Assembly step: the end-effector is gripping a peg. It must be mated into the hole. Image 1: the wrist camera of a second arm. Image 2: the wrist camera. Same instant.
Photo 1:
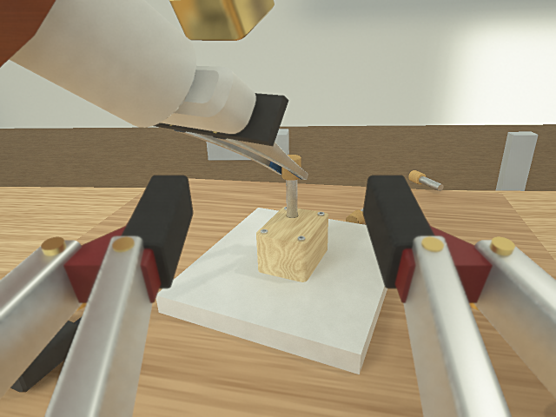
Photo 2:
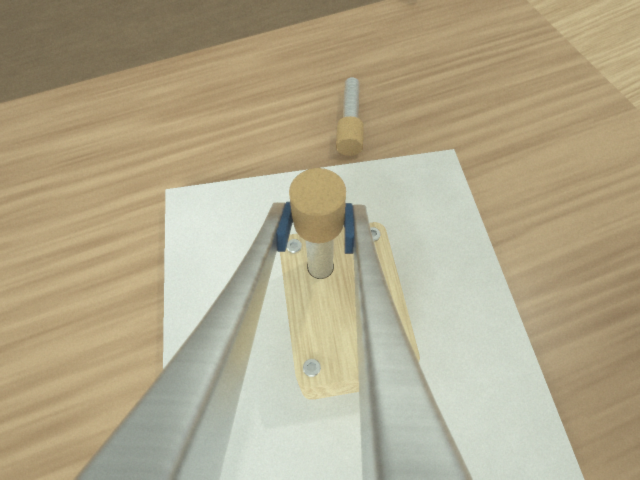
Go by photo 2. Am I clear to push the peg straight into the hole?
Yes. It's lined up and straight, so slide it straight in.
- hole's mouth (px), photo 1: (292, 215)
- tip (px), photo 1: (292, 215)
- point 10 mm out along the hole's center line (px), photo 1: (292, 204)
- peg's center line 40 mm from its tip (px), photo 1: (291, 168)
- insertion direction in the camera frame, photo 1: [0.03, 0.91, 0.41]
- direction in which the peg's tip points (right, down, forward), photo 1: [0.03, 0.91, 0.42]
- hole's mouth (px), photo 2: (320, 266)
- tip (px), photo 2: (320, 266)
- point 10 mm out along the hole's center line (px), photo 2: (320, 254)
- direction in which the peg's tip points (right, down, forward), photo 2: [0.02, 0.46, 0.89]
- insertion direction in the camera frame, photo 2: [0.02, 0.46, 0.89]
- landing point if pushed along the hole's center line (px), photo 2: (320, 267)
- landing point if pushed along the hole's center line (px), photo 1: (292, 215)
